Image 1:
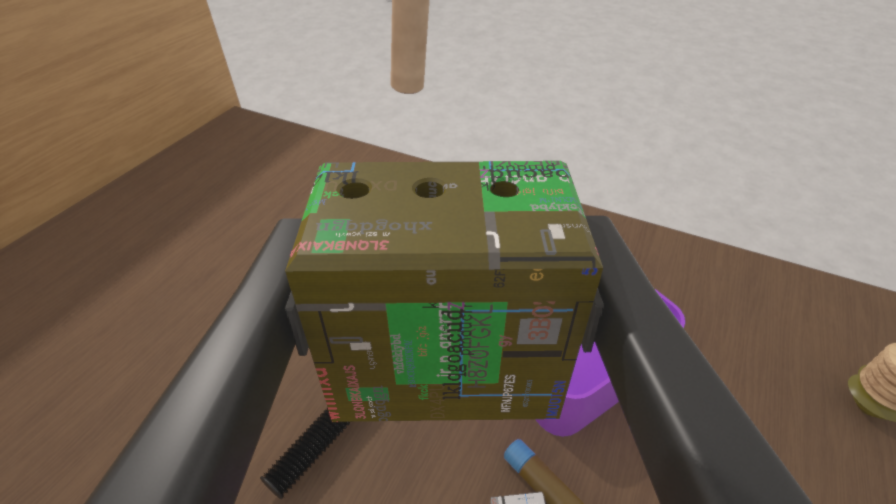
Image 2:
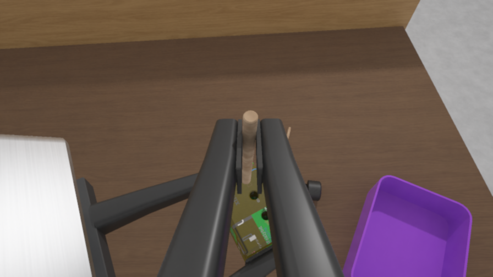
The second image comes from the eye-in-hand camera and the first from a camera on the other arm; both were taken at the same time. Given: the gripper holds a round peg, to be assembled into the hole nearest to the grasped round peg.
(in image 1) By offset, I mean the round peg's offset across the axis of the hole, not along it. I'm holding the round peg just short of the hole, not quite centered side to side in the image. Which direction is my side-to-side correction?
Rightward.
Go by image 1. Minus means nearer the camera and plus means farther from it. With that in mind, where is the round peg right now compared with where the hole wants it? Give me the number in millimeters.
-3.4 mm
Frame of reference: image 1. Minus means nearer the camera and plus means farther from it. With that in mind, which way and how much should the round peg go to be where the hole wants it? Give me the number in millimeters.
+3.4 mm
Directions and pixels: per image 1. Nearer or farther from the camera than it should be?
nearer
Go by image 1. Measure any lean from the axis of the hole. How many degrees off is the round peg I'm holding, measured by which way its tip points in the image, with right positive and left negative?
-6°
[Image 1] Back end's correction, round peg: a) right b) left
b
